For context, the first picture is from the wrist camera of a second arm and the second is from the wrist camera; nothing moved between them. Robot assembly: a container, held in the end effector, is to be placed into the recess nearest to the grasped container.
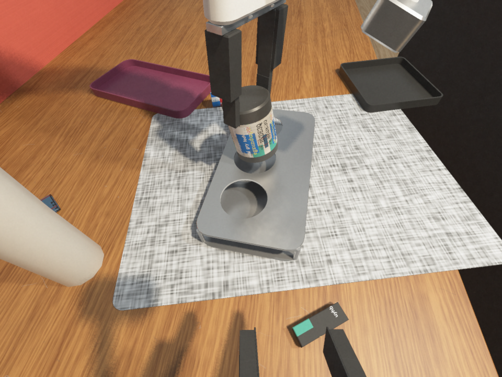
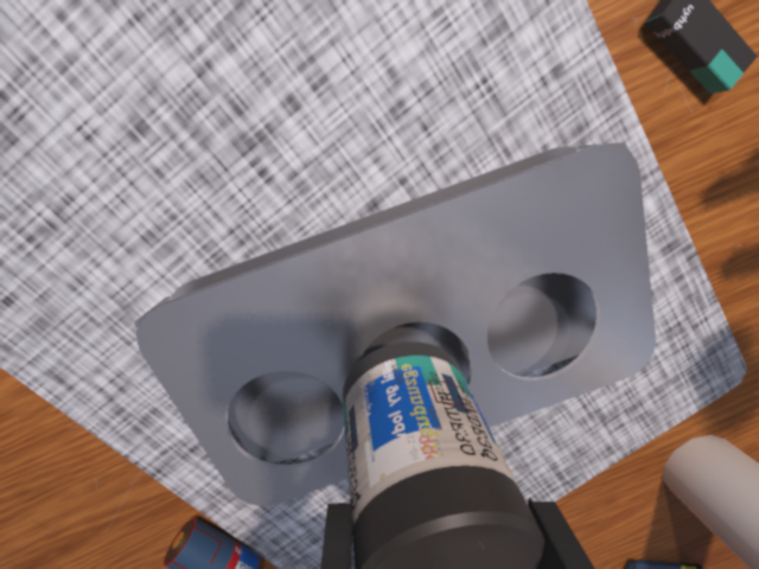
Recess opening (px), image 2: (415, 375)
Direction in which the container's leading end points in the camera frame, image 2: [-0.14, -0.47, 0.87]
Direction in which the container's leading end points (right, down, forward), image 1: [0.20, 0.62, 0.76]
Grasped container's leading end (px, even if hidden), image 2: (402, 387)

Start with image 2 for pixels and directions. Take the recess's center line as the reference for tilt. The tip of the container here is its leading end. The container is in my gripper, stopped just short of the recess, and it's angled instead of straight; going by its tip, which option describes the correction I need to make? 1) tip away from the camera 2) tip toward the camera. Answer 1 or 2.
1

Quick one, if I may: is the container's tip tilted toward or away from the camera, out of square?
Toward
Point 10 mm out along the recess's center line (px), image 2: (419, 387)

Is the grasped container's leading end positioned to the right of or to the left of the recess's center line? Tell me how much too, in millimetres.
8 mm left

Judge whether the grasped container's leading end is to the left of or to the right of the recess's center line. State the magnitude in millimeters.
8 mm left
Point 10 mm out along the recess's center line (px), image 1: (254, 152)
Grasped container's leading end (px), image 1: (257, 148)
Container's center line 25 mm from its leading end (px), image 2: (414, 431)
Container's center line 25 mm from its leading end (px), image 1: (253, 134)
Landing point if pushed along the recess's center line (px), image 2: (399, 376)
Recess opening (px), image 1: (254, 157)
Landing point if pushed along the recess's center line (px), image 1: (257, 153)

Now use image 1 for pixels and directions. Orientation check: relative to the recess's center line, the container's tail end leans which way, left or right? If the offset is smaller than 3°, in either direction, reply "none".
Left

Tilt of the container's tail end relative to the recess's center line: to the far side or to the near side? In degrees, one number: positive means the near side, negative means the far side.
-3

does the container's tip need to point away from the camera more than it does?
yes
